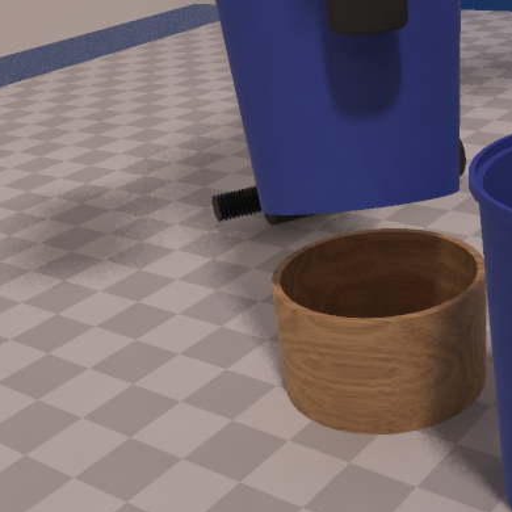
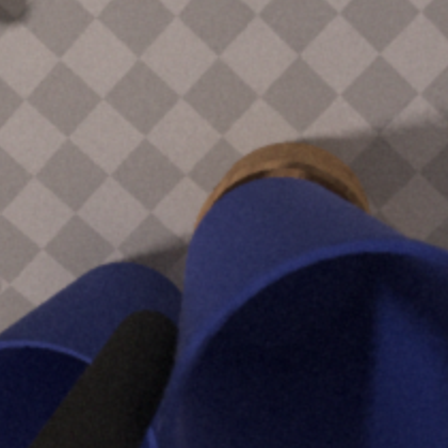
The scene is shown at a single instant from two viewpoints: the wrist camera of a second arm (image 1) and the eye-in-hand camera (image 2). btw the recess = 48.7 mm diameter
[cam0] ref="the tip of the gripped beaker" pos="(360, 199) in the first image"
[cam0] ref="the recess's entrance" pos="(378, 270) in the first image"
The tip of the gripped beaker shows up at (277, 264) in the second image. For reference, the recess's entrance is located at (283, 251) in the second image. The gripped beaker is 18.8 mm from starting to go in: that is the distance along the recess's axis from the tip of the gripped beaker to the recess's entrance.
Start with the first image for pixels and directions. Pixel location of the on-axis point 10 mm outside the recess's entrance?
(375, 233)
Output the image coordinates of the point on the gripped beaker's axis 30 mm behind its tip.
(345, 65)
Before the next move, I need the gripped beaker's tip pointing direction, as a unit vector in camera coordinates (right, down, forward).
[0.11, 0.95, 0.29]
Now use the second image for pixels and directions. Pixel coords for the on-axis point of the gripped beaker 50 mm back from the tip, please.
(327, 360)
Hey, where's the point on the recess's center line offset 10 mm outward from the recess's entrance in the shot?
(280, 263)
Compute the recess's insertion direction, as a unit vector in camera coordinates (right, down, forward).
[0.03, -0.21, 0.98]
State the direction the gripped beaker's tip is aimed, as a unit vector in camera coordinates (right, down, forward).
[-0.24, -0.22, 0.94]
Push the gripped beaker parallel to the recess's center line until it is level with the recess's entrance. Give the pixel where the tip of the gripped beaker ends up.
(283, 240)
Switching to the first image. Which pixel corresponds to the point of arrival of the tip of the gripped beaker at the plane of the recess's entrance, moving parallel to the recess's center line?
(365, 272)
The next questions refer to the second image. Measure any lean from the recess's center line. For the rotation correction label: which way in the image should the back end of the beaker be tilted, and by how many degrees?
Left, 15°
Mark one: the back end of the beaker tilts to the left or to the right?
right
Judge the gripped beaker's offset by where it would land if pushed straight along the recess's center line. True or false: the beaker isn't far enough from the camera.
True
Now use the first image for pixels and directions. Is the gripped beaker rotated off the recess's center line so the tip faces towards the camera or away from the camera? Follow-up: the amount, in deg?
towards, 16 degrees
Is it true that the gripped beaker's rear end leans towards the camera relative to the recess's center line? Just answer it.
no
